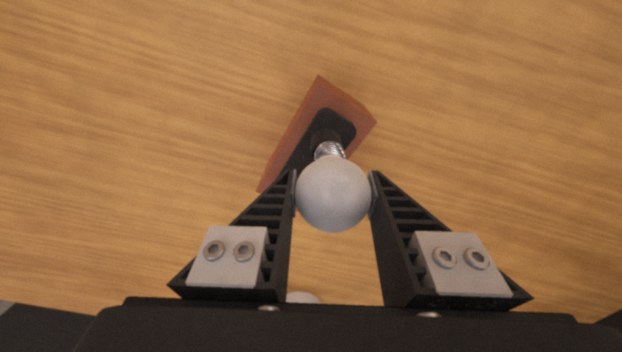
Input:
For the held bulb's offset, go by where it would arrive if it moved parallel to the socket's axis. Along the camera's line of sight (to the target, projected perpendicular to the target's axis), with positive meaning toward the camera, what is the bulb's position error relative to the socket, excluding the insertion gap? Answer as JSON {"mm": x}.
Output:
{"mm": 5.4}

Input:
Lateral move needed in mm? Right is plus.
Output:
-1.5 mm

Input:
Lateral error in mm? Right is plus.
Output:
1.5 mm

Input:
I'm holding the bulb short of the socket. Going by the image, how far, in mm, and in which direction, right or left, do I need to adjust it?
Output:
1.5 mm, left

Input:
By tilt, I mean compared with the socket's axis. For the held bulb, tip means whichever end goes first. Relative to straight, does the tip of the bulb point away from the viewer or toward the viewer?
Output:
toward

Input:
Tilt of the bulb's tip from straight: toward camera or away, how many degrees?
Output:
Toward, 2°
